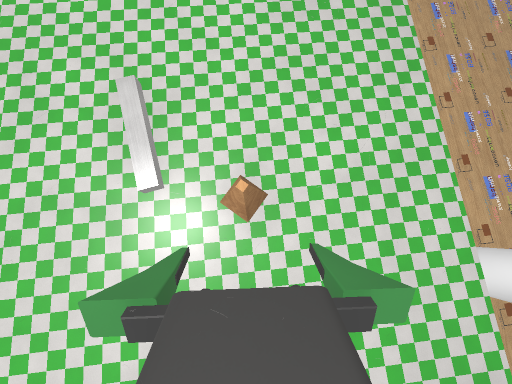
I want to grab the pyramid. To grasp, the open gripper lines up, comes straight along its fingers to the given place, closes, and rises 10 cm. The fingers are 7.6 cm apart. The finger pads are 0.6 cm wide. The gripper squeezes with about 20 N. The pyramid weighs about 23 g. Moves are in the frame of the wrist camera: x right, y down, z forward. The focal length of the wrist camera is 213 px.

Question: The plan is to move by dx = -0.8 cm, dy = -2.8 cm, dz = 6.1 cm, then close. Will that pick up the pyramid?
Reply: No.

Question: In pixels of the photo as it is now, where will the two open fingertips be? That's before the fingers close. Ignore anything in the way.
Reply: (201, 201) and (283, 199)

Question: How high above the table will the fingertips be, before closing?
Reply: 3.4 cm
